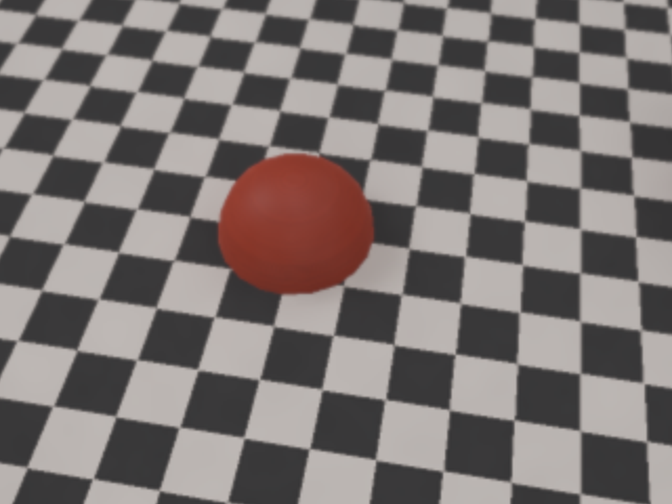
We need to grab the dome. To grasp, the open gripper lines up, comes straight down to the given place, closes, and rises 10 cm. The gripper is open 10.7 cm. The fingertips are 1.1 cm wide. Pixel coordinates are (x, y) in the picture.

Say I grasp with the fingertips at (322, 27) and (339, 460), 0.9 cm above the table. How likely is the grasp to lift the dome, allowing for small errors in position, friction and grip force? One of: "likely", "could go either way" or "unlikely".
could go either way
